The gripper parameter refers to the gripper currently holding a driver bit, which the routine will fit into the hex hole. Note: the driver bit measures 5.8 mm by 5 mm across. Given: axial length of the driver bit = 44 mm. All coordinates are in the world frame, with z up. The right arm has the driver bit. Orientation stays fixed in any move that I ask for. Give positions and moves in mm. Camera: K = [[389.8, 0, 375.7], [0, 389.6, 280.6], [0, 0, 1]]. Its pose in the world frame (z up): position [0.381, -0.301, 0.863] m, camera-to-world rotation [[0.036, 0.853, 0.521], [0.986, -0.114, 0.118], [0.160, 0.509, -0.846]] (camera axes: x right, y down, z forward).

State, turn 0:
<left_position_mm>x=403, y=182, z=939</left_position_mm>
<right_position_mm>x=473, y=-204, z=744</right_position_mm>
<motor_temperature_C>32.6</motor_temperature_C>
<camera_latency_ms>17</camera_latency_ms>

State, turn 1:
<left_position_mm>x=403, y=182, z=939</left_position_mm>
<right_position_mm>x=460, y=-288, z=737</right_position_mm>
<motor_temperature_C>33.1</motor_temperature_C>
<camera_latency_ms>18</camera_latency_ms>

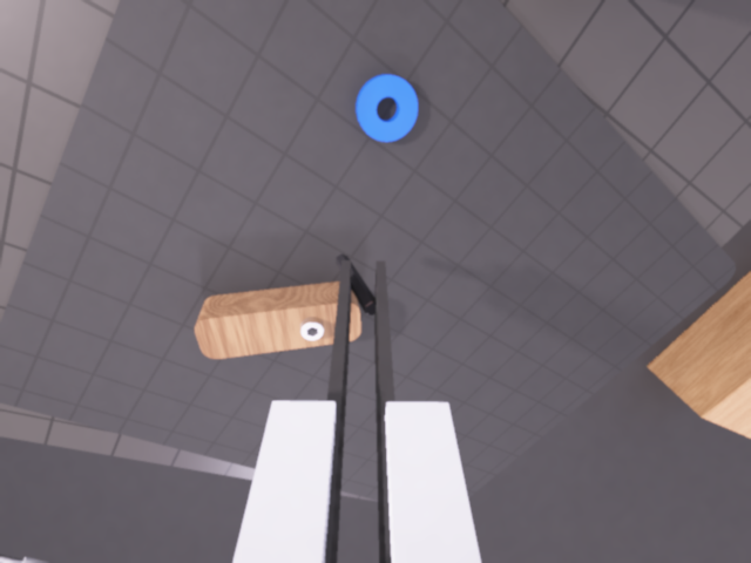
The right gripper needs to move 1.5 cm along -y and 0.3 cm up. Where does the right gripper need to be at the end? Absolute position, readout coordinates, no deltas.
x=460, y=-303, z=740
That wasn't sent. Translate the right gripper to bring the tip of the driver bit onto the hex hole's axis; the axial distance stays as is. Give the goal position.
x=503, y=-305, z=737
